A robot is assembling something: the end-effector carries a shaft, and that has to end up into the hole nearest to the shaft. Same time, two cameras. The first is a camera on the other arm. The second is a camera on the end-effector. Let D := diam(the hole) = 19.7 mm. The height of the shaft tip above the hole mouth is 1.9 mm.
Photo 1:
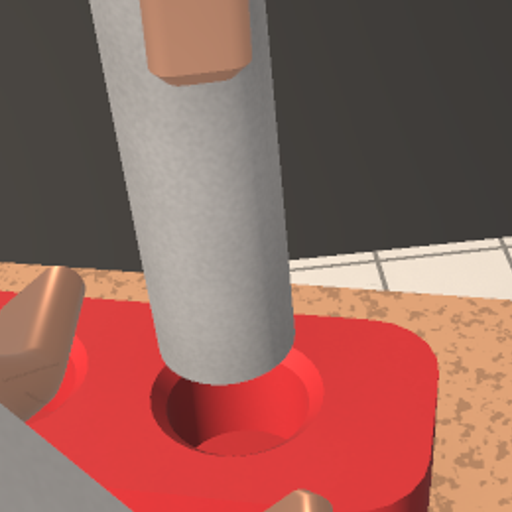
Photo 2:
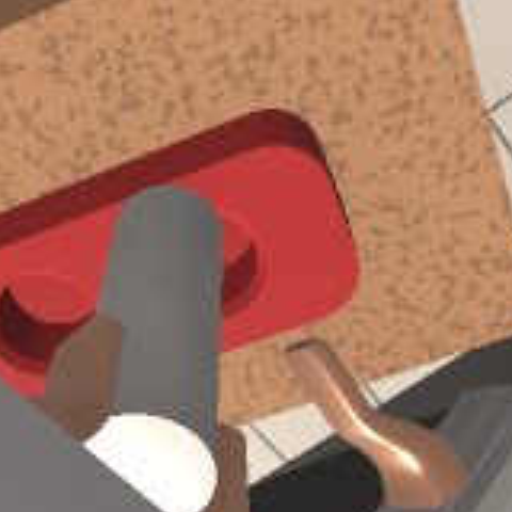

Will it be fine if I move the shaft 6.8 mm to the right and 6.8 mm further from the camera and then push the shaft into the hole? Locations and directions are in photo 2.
No. Tilt the shaft's rear end 2 degrees nearer to the camera, pivoting on its tip. Then make that move, and push it straight in.
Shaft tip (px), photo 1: [226, 336]
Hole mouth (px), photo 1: [236, 392]
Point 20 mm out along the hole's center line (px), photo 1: [226, 276]
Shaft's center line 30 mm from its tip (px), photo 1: [200, 157]
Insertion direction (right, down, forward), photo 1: [0.05, 0.74, 0.67]
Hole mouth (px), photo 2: [204, 265]
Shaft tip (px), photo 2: [169, 234]
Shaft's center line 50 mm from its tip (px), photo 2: [147, 405]
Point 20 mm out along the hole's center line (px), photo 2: [203, 320]
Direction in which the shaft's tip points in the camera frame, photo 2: [0.01, -0.57, 0.82]
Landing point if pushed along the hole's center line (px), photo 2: [169, 229]
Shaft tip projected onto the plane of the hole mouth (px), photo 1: [227, 346]

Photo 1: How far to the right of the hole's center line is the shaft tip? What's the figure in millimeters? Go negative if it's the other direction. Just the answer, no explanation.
-0.7

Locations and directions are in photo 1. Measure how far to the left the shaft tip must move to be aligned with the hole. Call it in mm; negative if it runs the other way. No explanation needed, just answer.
-0.7
